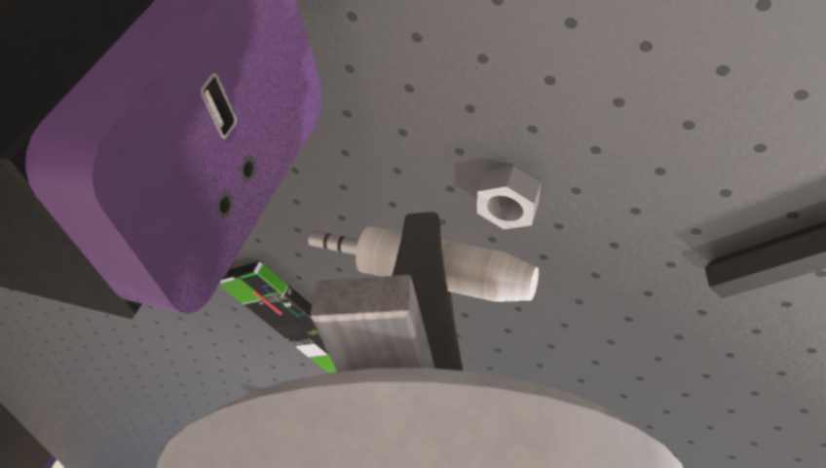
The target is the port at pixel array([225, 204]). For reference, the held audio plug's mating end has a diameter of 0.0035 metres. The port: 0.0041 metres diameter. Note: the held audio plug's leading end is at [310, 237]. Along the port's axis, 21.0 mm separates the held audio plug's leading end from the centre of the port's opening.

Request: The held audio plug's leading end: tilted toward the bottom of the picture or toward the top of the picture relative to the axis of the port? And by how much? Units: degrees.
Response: up, 1 degree
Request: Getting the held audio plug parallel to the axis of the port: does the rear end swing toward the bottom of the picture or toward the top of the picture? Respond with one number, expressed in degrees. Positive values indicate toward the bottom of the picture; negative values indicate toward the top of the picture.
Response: -1
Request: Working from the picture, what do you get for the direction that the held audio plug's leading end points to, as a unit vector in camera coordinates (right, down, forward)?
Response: [-0.92, -0.18, 0.35]
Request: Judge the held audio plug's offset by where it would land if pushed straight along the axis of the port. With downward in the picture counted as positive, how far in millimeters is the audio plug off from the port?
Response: +3.9 mm
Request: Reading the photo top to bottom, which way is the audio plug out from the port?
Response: Toward the bottom
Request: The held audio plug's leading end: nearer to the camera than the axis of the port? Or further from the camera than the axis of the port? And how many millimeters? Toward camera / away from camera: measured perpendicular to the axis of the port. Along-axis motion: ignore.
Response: further, 3.5 mm
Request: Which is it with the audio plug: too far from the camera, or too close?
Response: Too far from the camera, 3.5 mm.
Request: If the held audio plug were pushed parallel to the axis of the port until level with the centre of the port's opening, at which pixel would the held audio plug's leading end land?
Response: [230, 222]
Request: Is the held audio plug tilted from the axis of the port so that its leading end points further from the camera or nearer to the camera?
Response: further
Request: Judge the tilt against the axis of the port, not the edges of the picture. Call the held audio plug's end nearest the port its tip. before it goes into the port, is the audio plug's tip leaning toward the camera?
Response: no
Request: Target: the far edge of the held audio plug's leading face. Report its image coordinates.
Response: [312, 237]
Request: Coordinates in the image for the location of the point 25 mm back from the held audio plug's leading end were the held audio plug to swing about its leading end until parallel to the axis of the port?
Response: [414, 256]
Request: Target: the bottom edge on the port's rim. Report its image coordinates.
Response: [223, 213]
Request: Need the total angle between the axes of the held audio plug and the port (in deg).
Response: 2 degrees
